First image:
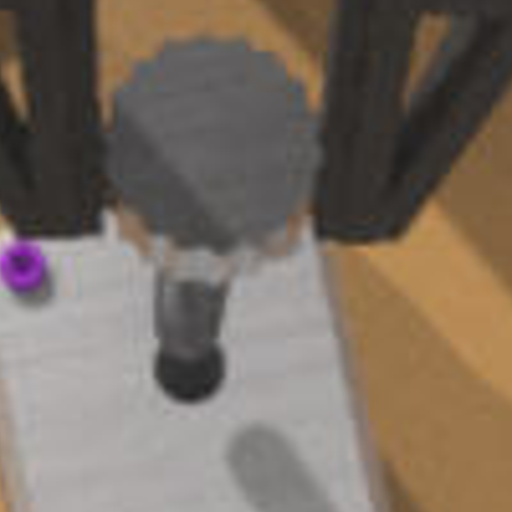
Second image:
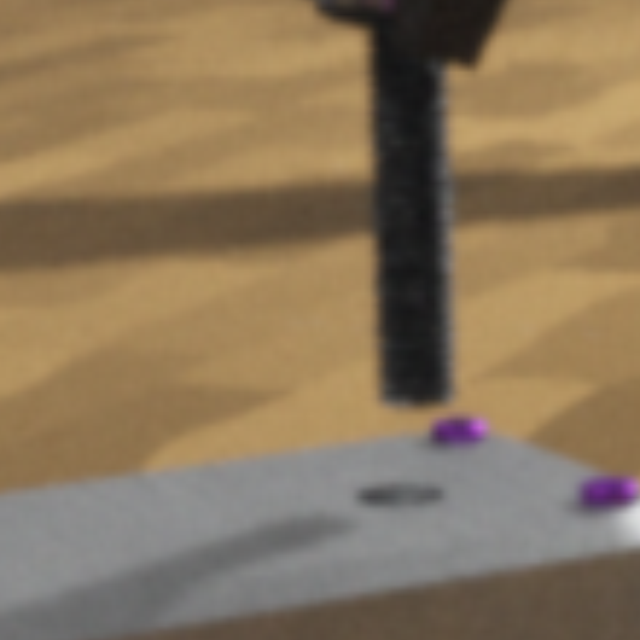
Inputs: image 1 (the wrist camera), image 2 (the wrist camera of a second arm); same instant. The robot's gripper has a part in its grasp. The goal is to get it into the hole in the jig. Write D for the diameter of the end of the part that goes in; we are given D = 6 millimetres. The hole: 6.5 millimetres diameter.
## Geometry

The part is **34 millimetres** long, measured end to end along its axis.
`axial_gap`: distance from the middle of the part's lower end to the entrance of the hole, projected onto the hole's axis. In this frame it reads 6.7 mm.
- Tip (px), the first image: (186, 323)
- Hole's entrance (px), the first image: (189, 367)
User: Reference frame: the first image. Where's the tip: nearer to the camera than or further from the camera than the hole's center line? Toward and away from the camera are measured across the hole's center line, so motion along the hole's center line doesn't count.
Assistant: Further
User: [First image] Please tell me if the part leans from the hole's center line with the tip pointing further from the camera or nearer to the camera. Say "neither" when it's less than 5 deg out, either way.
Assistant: neither
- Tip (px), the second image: (416, 399)
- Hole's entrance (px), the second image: (400, 495)
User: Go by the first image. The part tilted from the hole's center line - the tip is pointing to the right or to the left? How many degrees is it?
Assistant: Left, 2 deg
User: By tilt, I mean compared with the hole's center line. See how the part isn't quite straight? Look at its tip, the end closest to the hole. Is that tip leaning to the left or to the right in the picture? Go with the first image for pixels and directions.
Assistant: Left
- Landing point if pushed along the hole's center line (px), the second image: (419, 492)
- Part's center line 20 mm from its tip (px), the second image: (409, 116)
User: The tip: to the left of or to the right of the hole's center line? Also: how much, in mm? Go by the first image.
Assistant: Left, 0.4 mm
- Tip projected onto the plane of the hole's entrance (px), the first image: (185, 350)
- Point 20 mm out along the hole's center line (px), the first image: (194, 281)
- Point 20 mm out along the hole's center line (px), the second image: (392, 214)
